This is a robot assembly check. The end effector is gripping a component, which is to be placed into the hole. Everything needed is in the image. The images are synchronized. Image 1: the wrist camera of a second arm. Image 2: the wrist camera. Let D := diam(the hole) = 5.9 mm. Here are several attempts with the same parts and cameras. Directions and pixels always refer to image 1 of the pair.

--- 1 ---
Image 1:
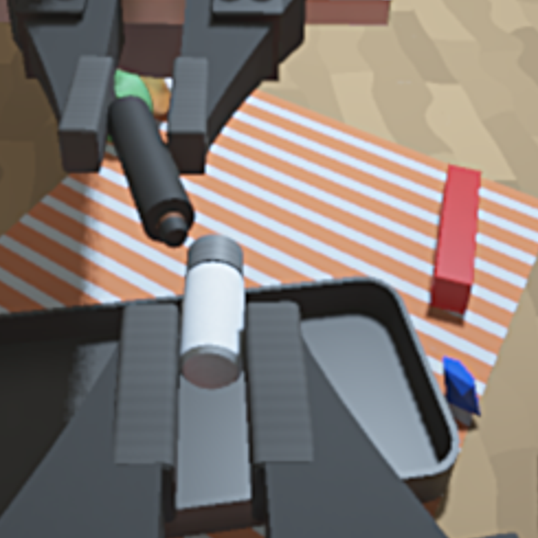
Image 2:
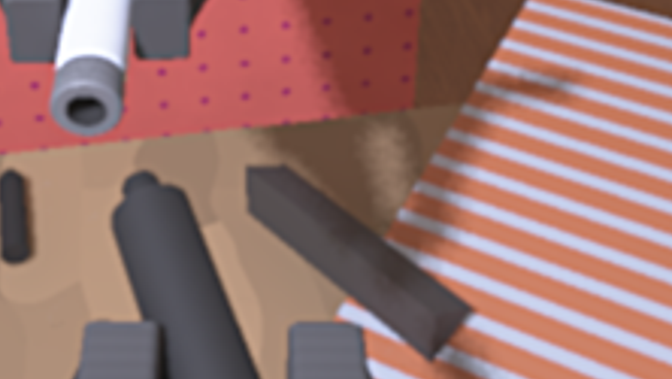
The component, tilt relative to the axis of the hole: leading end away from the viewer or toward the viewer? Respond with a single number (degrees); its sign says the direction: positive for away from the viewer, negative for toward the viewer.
-5

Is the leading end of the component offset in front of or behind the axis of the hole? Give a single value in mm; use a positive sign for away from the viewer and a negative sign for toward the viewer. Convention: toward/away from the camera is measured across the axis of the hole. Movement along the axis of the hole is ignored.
5.5
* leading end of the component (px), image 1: (176, 238)
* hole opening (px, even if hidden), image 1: (215, 253)
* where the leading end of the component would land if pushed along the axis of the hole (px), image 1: (173, 272)

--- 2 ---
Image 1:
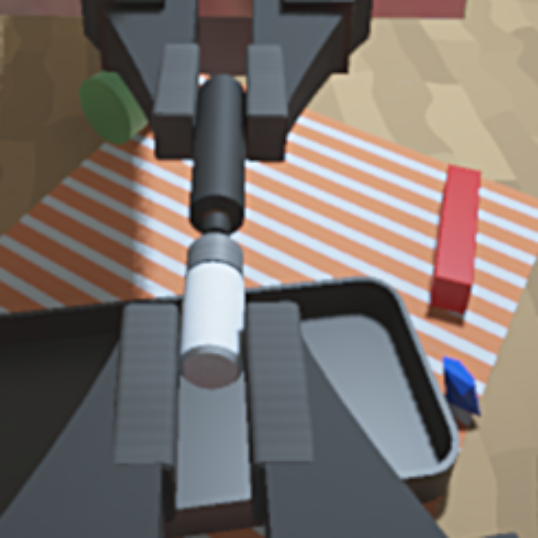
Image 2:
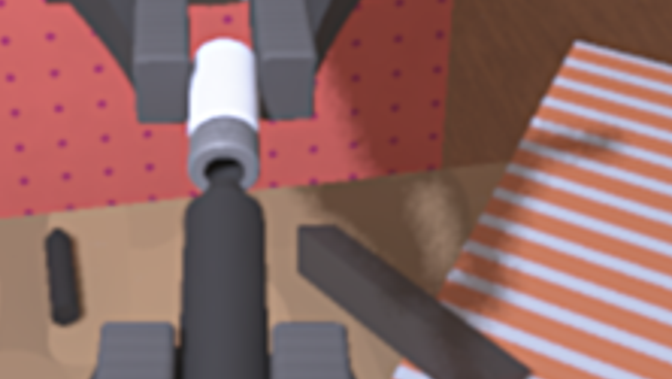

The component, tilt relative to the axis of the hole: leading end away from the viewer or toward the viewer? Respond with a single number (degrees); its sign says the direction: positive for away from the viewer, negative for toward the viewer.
0

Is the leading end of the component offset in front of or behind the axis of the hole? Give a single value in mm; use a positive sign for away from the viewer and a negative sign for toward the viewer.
-0.2
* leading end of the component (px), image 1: (215, 237)
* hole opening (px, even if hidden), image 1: (215, 253)
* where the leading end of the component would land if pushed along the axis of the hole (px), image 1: (214, 252)

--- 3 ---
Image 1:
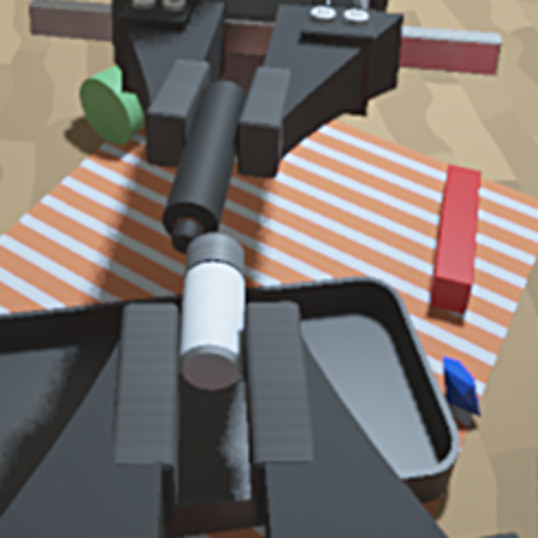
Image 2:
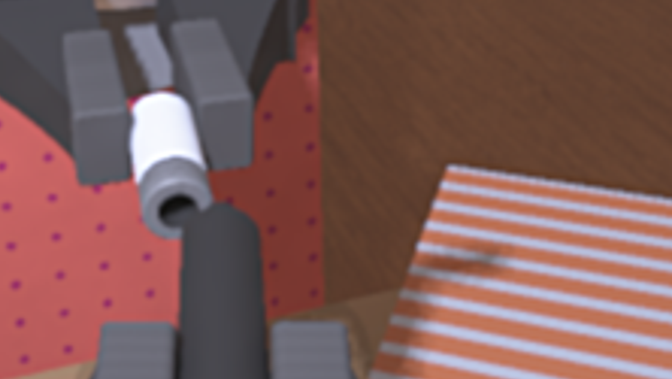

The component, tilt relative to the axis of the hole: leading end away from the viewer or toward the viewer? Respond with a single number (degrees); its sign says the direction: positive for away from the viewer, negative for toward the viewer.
0

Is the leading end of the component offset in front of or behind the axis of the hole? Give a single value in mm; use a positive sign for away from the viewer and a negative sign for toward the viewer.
0.4
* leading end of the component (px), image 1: (184, 244)
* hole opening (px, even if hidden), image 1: (215, 253)
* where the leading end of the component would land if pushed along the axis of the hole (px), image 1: (183, 252)

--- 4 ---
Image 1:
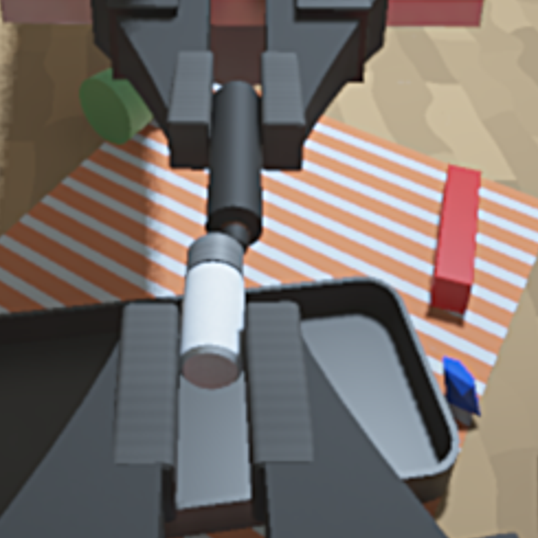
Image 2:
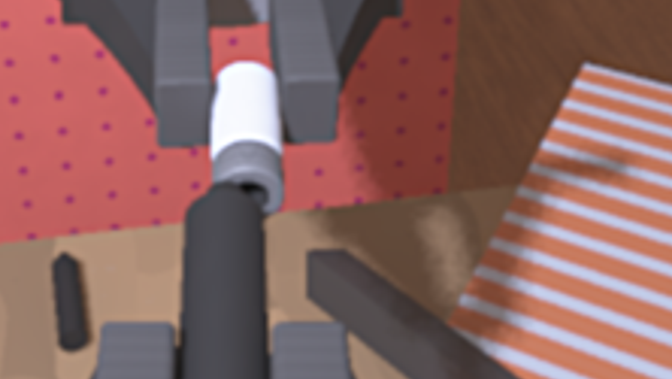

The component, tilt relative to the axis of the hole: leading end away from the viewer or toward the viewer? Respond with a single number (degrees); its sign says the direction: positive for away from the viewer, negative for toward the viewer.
0

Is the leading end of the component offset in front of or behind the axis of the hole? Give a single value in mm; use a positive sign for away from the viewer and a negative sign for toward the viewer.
-0.9
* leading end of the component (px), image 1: (233, 249)
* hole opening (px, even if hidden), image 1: (215, 253)
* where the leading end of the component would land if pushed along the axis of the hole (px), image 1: (233, 250)

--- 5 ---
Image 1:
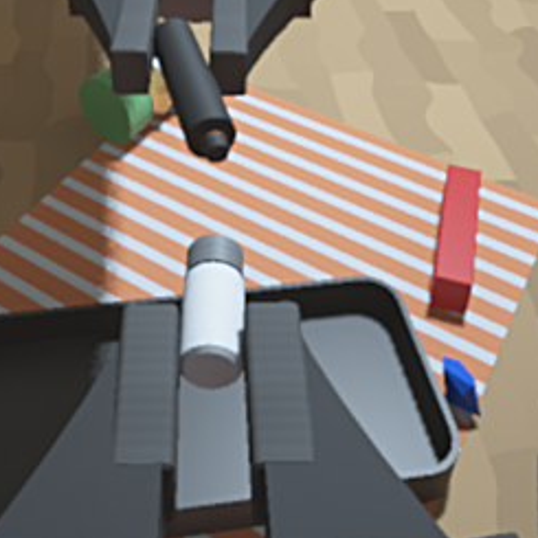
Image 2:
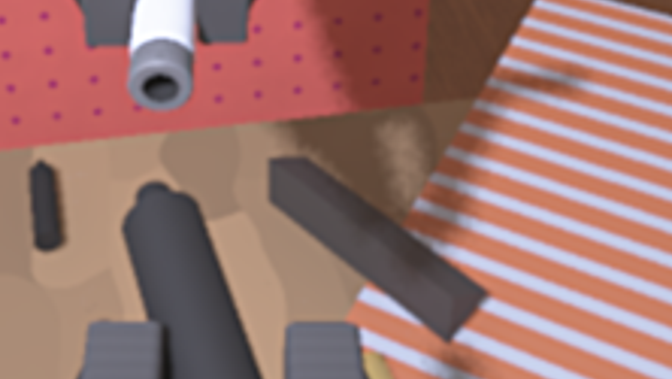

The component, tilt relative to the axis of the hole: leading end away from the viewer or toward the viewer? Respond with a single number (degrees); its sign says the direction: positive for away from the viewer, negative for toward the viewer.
1

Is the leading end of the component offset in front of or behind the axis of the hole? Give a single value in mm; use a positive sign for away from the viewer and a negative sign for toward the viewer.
-2.5
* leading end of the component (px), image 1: (218, 154)
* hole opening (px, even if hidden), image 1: (215, 253)
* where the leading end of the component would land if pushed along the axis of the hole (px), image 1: (214, 242)
